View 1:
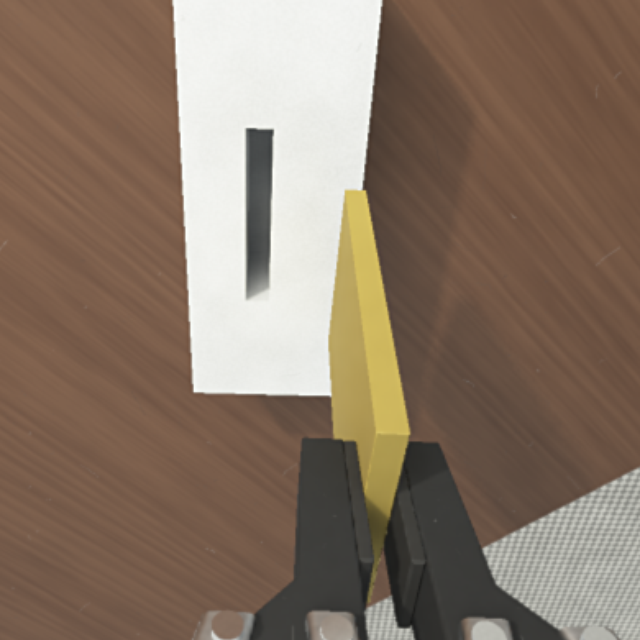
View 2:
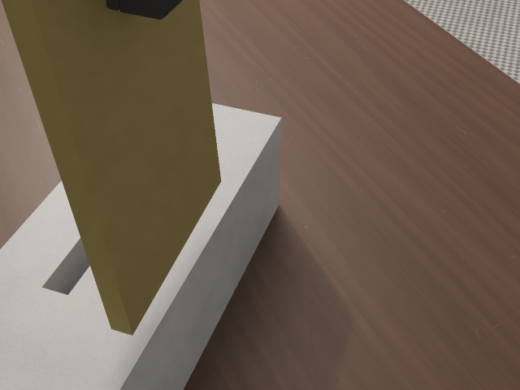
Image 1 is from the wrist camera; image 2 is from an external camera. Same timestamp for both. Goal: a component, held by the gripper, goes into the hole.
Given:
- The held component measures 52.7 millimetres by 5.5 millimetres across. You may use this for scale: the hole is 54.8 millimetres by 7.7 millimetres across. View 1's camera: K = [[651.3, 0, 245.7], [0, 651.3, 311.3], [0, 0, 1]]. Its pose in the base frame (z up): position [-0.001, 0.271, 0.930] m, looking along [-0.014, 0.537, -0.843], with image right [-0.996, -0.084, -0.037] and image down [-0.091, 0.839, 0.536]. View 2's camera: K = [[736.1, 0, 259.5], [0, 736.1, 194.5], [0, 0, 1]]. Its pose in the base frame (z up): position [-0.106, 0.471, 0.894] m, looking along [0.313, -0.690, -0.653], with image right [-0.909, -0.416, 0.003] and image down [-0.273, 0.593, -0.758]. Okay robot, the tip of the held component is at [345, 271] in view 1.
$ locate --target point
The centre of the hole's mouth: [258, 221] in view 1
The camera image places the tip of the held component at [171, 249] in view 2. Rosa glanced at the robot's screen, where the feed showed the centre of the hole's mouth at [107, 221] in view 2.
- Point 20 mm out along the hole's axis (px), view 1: [256, 252]
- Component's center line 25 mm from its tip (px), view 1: [350, 325]
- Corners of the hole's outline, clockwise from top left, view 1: [245, 128], [273, 128], [269, 301], [245, 300]
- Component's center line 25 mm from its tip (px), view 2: [156, 177]
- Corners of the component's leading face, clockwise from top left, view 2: [203, 177], [221, 181], [132, 336], [111, 329]
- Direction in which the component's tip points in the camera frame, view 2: [0.05, 0.70, 0.71]
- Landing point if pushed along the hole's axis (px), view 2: [173, 273]
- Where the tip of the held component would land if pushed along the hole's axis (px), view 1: [342, 257]
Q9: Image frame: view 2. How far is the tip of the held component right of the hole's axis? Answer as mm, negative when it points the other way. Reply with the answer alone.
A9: 15.3
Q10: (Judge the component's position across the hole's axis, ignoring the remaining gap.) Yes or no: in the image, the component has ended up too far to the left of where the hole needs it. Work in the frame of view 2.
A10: No
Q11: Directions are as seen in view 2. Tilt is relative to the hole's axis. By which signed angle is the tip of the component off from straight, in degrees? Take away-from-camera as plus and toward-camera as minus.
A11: +4°
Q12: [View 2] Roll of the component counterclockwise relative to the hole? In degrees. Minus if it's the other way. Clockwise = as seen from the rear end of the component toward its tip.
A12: -1
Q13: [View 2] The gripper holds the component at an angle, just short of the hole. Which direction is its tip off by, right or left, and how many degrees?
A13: Right, 4 degrees
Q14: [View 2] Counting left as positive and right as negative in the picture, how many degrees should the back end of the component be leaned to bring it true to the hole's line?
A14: -4°
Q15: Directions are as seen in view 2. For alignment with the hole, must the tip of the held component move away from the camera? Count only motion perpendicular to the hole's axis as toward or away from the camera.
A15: Yes
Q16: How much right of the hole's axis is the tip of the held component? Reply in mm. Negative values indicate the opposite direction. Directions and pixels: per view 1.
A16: 24.0
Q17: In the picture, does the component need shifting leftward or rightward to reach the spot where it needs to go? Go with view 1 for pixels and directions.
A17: It needs shifting leftward.
